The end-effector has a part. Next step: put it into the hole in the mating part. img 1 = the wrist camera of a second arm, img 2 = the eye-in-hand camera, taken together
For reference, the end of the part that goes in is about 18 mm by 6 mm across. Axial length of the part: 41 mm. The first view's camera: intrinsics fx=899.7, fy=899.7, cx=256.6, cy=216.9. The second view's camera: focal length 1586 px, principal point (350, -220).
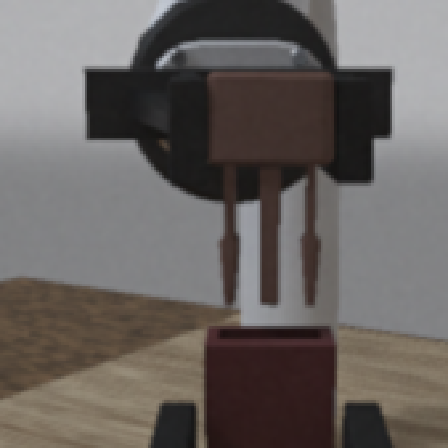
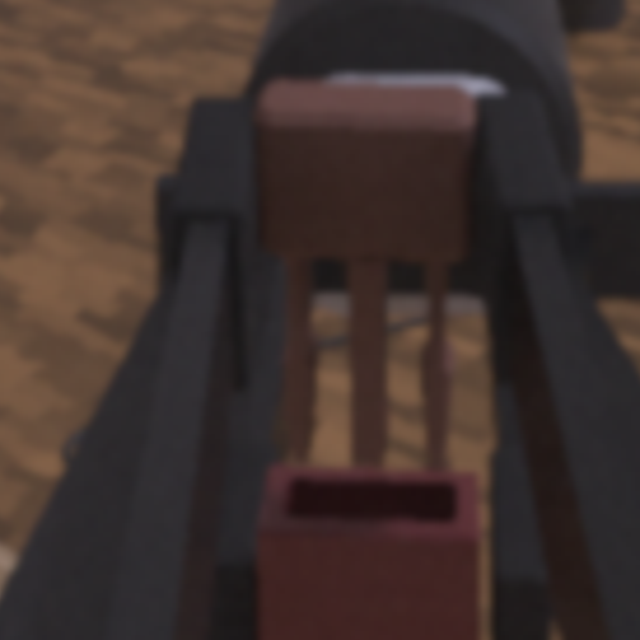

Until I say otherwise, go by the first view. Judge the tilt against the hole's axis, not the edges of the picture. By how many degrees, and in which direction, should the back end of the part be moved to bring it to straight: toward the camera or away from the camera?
2°, toward the camera
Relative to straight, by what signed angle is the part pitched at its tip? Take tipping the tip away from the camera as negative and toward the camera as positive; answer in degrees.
+2°
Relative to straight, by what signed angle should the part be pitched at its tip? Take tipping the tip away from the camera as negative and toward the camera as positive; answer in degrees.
-2°
